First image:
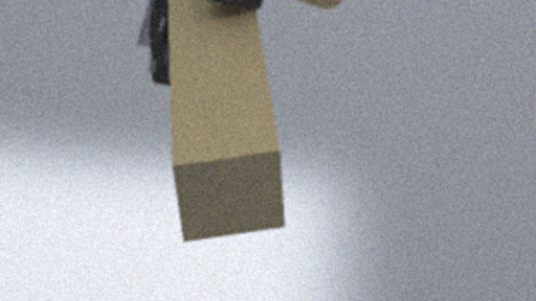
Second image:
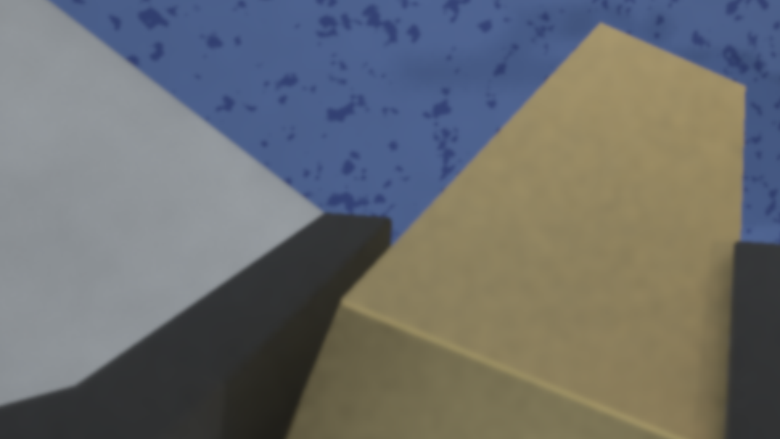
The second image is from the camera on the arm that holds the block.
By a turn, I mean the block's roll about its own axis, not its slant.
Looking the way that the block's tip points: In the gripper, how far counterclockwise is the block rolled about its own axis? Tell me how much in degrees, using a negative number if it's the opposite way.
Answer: -20

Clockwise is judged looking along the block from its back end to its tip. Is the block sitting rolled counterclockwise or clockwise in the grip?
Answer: clockwise
